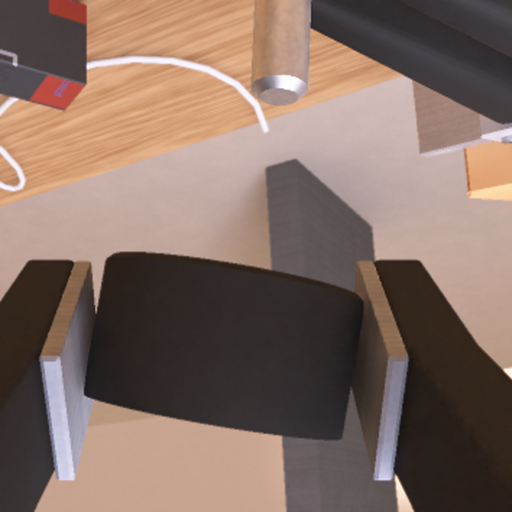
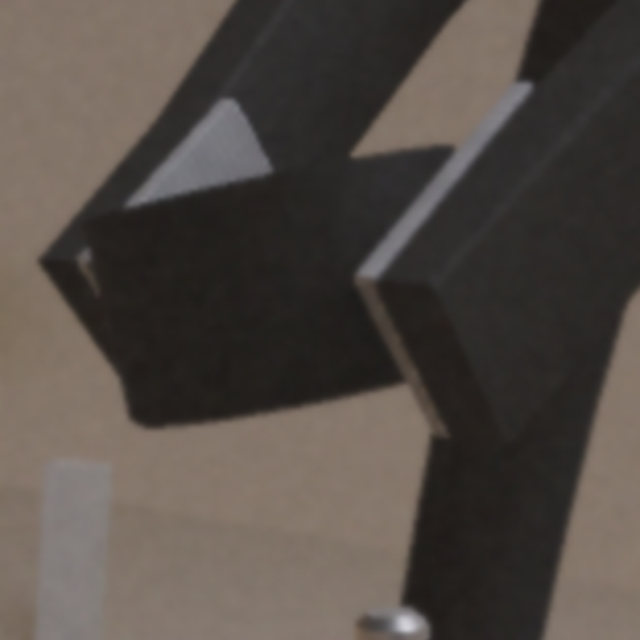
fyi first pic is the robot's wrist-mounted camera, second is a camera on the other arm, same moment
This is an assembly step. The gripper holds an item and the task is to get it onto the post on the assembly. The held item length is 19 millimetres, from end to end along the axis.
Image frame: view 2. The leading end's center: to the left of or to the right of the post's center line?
Left
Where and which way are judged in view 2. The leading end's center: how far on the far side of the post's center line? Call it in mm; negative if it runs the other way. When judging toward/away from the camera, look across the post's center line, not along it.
-2
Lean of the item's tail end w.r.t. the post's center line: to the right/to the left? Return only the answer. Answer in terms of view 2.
Left
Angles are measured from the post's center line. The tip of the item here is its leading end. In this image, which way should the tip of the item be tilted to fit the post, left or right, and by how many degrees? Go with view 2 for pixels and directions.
Left, 10 degrees
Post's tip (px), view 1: (279, 97)
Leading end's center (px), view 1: (236, 278)
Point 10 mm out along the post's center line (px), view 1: (276, 169)
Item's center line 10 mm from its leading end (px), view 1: (223, 350)
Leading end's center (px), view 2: (307, 390)
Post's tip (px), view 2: (390, 612)
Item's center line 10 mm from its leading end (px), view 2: (287, 284)
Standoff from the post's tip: 23 mm
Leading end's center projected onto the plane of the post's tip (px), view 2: (312, 617)
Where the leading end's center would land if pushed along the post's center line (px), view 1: (243, 118)
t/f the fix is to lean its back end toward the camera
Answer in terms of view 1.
true
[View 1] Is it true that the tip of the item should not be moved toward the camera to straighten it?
Yes
